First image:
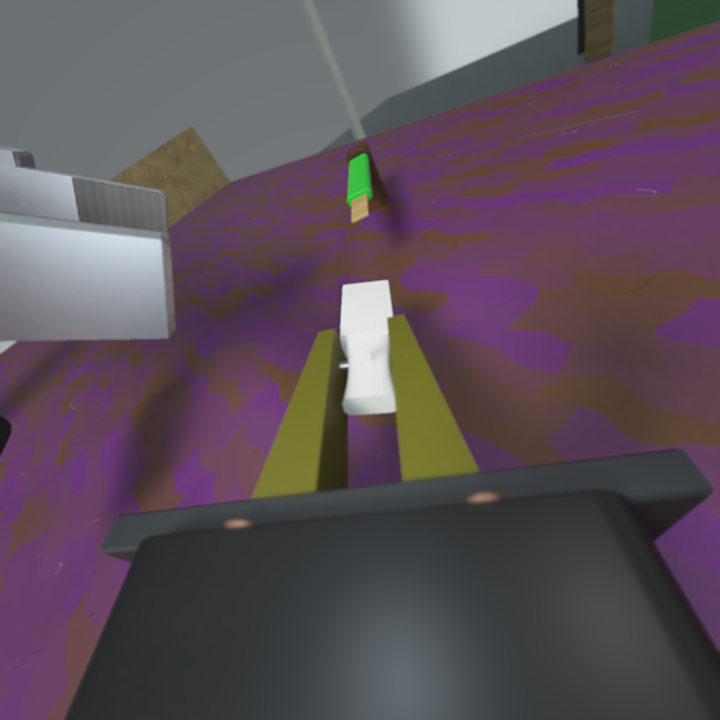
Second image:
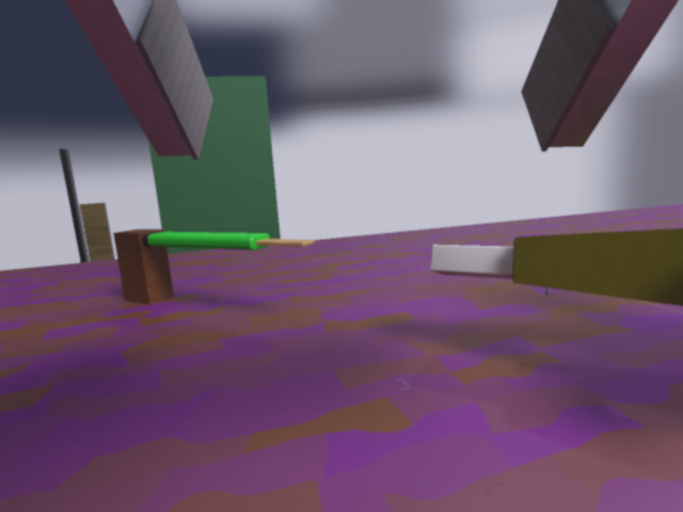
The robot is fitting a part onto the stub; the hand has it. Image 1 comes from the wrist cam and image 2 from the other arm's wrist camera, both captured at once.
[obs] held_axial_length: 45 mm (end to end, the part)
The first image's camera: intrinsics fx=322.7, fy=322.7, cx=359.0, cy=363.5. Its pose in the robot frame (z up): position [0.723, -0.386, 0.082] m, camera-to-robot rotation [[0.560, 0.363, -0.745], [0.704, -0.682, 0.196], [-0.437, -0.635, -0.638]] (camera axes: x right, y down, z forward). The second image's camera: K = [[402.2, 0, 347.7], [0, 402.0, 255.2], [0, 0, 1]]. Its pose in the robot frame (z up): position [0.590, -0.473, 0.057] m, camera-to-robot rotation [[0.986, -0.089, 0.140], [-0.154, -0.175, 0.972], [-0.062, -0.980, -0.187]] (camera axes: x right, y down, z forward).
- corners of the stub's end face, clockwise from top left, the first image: (351,220), (367,212), (368,215), (353,223)
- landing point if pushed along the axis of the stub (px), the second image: (309,254)
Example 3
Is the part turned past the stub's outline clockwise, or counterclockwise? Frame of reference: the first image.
clockwise
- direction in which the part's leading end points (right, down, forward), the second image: [-0.87, -0.04, 0.49]
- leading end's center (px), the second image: (437,260)
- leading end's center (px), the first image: (366,293)
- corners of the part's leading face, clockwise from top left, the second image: (432,244), (444,251), (442,274), (430,270)
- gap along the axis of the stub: 51.6 mm
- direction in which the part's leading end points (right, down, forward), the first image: [-0.01, -0.71, 0.71]
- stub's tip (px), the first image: (360,218)
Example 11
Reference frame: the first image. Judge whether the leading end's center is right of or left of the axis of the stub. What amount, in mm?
1.5 mm right
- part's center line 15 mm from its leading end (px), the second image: (484,262)
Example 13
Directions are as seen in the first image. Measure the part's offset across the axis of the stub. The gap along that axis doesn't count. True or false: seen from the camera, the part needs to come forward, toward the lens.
True
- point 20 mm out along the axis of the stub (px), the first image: (360,238)
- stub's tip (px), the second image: (309,243)
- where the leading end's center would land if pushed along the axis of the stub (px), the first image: (364,228)
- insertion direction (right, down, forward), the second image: [-0.87, -0.04, 0.49]
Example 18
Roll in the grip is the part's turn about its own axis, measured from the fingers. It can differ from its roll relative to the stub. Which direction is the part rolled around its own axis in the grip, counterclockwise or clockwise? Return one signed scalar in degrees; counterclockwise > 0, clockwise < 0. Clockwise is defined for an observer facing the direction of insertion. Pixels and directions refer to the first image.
-7
